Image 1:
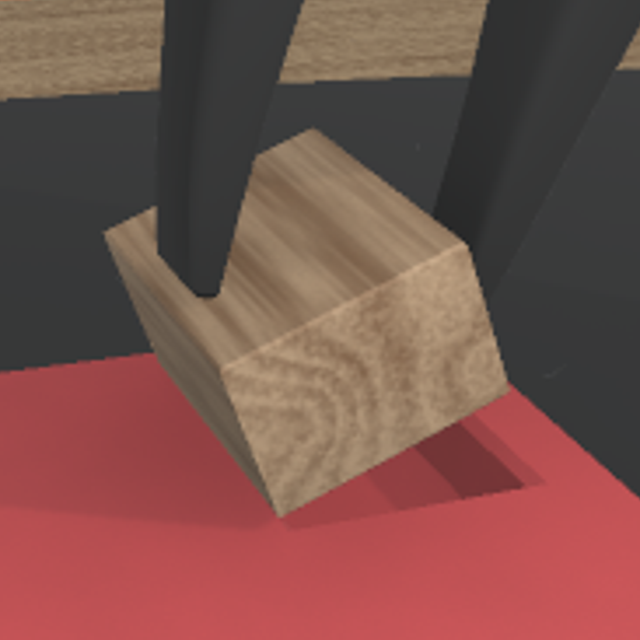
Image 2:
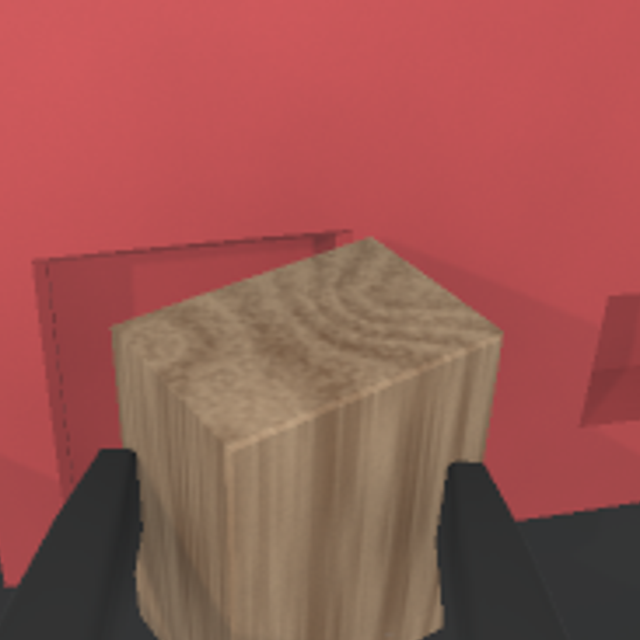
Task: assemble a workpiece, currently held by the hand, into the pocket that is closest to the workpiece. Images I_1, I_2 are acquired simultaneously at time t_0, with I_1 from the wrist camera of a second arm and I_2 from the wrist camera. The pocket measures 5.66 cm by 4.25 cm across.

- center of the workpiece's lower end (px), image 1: (324,378)
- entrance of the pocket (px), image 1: (345,421)
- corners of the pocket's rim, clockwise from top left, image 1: (175,368), (384,339), (531,479), (295,522)
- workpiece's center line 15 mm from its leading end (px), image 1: (297,307)
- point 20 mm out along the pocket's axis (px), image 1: (352,317)
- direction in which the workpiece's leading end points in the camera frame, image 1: [0.30, 0.80, 0.53]
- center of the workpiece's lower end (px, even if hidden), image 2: (247,433)
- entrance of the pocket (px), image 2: (199,408)
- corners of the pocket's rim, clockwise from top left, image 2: (47,270), (339,242), (322,519), (80,549)
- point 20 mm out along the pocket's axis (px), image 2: (219,493)
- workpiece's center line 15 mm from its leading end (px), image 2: (304,490)
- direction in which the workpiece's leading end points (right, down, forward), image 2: [-0.54, -0.53, 0.66]
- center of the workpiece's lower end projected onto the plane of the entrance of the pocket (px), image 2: (235,391)
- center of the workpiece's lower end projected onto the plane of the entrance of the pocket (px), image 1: (320,433)
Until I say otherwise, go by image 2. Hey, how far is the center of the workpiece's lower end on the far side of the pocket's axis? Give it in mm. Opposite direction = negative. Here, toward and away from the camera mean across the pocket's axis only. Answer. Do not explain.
-1.5
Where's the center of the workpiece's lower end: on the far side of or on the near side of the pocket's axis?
near side
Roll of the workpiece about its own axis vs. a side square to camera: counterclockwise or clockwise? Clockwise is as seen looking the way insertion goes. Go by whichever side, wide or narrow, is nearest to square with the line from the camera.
clockwise
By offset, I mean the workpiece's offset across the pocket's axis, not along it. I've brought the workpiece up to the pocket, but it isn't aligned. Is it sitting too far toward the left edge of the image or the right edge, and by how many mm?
The right edge, 6.2 mm
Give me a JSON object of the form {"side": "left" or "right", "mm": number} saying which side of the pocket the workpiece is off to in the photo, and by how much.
{"side": "right", "mm": 6.2}
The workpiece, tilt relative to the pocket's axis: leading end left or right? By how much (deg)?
22 degrees left
